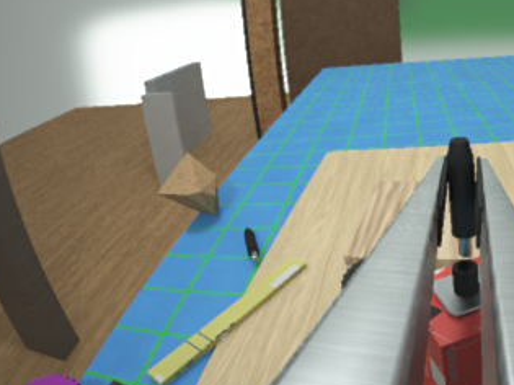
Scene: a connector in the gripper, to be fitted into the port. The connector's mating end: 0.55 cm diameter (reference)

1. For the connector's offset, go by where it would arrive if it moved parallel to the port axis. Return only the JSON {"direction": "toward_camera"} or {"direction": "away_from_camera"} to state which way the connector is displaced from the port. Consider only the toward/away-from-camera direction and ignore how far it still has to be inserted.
{"direction": "away_from_camera"}
